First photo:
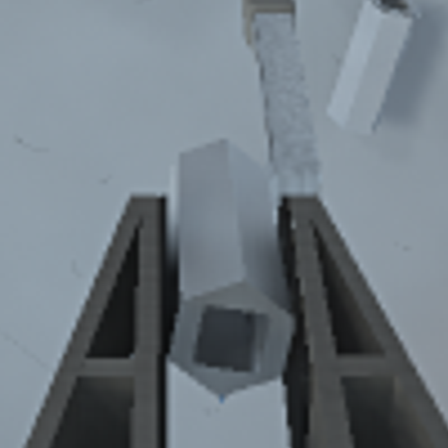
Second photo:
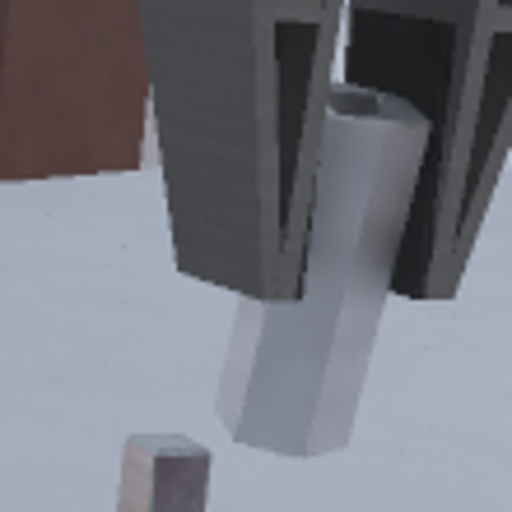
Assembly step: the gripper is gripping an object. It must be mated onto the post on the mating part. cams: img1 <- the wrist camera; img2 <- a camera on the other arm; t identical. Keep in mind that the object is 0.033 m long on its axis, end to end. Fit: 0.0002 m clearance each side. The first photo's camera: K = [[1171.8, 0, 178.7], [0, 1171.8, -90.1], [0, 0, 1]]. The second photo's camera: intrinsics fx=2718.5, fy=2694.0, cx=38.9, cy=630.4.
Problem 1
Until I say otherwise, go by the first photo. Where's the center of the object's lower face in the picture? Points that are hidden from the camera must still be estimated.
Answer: x=215, y=184
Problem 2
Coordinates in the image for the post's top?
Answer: x=296, y=194
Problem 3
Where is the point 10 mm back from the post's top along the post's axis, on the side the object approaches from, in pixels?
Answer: x=304, y=248
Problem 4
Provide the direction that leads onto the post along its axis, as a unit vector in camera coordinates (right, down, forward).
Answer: [-0.01, -0.42, 0.91]
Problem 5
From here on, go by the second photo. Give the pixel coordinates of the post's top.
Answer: x=169, y=440
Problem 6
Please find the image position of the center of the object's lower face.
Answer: x=279, y=430
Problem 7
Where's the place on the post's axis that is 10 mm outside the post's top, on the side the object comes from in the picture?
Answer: x=181, y=338
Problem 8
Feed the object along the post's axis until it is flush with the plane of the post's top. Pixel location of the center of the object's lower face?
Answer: x=277, y=444
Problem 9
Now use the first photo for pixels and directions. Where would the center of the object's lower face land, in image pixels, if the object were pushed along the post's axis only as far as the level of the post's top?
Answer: x=215, y=178
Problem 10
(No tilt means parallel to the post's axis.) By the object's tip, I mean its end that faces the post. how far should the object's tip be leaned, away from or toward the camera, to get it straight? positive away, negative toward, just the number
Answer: -11°
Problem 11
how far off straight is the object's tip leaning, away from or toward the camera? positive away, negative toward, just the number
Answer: +11°
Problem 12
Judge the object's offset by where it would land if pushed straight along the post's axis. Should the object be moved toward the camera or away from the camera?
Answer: away from the camera
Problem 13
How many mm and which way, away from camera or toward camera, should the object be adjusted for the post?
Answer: 3.9 mm away from the camera.
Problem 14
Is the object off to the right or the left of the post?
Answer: It's off to the left.
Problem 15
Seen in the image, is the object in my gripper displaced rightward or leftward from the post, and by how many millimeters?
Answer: Leftward, 10.1 mm
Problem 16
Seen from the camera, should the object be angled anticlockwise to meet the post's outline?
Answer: Yes
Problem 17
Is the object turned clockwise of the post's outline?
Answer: Yes.
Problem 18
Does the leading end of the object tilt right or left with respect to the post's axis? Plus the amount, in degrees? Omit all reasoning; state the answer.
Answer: Left, 2°
